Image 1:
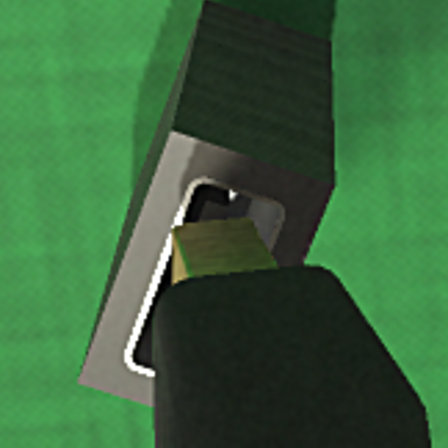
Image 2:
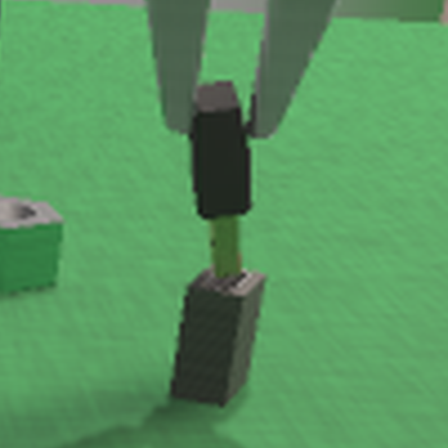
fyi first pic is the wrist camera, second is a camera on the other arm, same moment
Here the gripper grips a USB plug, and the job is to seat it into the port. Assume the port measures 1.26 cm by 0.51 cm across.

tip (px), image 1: (214, 329)
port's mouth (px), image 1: (203, 286)
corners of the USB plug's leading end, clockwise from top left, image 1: (171, 223), (252, 215), (257, 434), (175, 446)
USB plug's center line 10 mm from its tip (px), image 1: (244, 415)
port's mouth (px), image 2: (227, 279)
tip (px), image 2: (224, 259)
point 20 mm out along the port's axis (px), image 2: (247, 163)
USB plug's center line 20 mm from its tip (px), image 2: (219, 153)
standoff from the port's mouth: 3.3 mm
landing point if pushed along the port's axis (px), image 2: (221, 278)
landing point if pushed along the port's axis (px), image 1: (219, 291)

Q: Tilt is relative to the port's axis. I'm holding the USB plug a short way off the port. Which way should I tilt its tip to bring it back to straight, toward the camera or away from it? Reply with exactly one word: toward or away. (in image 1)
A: toward

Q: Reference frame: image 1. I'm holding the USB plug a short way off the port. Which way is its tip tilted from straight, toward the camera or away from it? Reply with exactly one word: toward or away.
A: away

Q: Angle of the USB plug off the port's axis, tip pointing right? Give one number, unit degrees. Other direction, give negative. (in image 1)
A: -11

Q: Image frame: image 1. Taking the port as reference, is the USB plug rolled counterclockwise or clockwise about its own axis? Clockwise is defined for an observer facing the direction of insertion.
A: counterclockwise

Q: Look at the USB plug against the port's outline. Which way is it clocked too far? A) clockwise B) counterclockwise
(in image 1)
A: B

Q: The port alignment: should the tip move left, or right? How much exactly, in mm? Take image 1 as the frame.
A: left, 0.9 mm

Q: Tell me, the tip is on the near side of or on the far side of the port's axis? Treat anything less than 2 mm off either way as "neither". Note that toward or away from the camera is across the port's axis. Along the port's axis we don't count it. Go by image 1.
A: neither

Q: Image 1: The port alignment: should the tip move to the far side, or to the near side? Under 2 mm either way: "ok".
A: ok

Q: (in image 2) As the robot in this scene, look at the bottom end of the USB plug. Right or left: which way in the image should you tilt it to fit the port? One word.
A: left

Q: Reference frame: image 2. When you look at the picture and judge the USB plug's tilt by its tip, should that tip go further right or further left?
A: The tip should go further left.

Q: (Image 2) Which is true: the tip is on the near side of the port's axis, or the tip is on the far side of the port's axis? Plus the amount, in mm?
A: far side, 0.2 mm

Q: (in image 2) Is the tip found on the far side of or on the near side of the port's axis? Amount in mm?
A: far side, 0.2 mm
